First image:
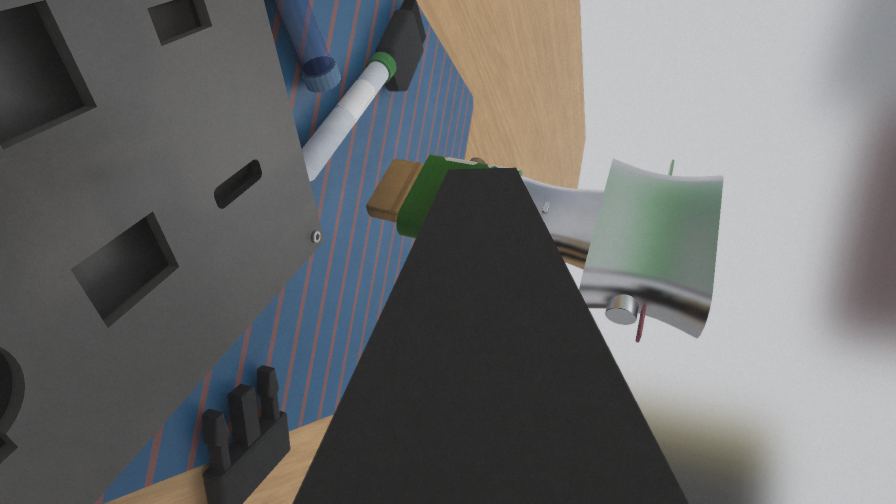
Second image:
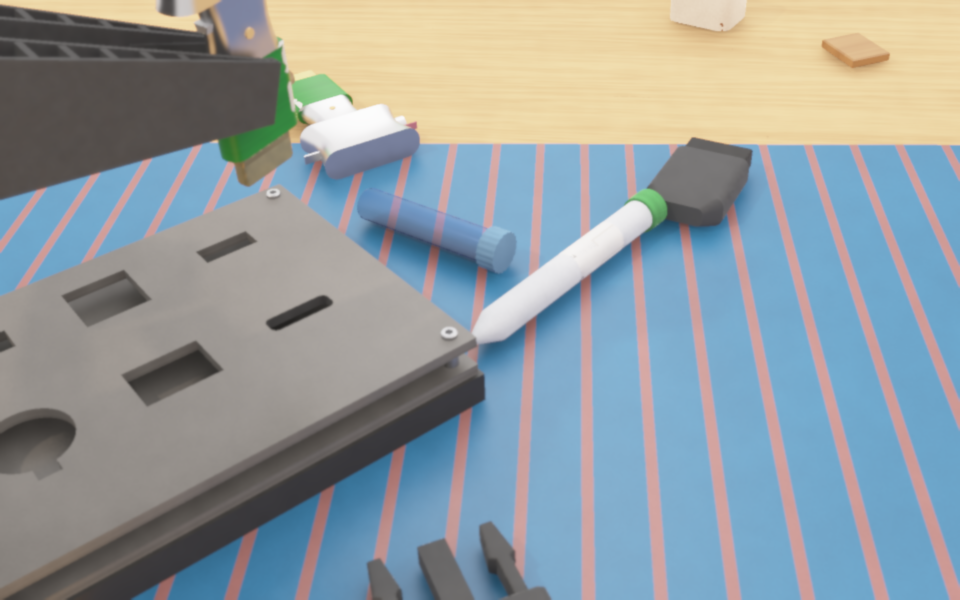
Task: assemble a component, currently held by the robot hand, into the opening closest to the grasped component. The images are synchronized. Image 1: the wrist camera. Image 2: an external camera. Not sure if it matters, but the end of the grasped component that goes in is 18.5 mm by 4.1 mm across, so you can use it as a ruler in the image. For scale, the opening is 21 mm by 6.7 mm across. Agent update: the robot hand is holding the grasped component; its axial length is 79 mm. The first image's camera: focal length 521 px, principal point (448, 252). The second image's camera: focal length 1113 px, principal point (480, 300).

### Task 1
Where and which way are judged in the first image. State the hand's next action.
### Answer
Swing the component's tail end 4° toward the top of the picture, pivoting on its tip. Twist it 16° clockwise, as seen from its tail end. Move the component 3.7 mm toward the bottom of the picture and 2.9 mm further from the camera. Then slide it straight in.

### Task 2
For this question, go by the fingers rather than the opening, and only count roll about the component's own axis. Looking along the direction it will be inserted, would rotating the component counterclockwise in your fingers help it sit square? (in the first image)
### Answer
No

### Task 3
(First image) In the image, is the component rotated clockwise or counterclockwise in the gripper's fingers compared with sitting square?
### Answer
counterclockwise

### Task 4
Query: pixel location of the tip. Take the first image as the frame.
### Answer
(381, 186)

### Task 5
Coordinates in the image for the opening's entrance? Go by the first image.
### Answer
(239, 183)

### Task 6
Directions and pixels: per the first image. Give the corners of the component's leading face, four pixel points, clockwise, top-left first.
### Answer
(393, 158), (396, 168), (369, 216), (365, 206)

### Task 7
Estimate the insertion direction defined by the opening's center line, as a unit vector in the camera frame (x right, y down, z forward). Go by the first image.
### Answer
[-0.95, -0.14, 0.29]

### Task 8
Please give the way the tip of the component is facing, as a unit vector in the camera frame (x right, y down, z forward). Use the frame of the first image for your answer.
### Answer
[-0.93, -0.21, 0.30]

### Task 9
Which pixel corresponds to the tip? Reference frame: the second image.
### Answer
(266, 169)

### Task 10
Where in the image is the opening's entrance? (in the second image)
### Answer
(299, 312)

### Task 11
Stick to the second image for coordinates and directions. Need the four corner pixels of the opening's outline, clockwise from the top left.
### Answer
(262, 321), (324, 293), (336, 303), (274, 332)

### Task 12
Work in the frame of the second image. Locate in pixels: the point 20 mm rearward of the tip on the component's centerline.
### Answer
(253, 105)

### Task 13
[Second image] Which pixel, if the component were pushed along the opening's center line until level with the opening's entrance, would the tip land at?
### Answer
(290, 305)

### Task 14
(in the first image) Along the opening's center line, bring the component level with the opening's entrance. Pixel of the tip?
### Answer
(233, 169)

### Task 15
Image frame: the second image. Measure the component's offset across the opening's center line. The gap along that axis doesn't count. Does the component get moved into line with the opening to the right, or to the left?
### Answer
right

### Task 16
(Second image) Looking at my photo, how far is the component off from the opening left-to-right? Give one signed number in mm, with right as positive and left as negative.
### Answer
-2.3 mm

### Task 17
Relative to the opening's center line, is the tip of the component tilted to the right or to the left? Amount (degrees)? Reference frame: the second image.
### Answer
1° right

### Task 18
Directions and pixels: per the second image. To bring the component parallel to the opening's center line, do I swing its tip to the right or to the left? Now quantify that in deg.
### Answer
1° left
